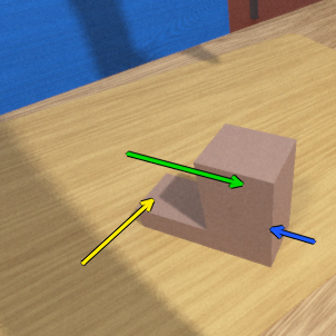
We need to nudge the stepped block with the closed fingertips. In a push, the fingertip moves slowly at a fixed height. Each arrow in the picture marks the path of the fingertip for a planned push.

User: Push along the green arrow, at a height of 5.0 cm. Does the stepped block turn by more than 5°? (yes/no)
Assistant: yes
